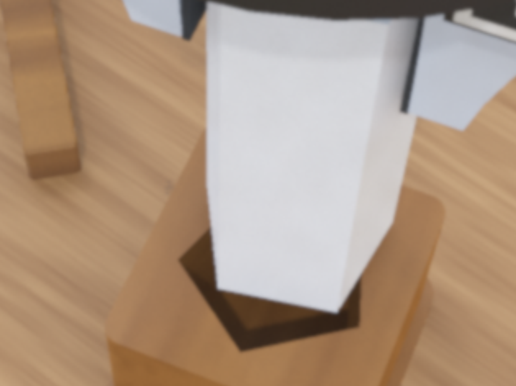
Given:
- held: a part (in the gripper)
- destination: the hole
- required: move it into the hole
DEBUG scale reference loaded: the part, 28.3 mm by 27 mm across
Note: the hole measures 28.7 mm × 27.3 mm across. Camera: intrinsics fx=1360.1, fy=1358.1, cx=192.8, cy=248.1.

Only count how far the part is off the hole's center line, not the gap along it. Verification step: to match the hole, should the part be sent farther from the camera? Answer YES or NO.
NO
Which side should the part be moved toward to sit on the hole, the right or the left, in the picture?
left
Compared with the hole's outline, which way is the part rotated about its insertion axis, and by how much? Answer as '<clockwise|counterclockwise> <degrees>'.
clockwise 26
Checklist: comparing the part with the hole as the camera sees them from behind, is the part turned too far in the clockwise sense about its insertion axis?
Yes
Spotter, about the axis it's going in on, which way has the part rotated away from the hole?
Clockwise
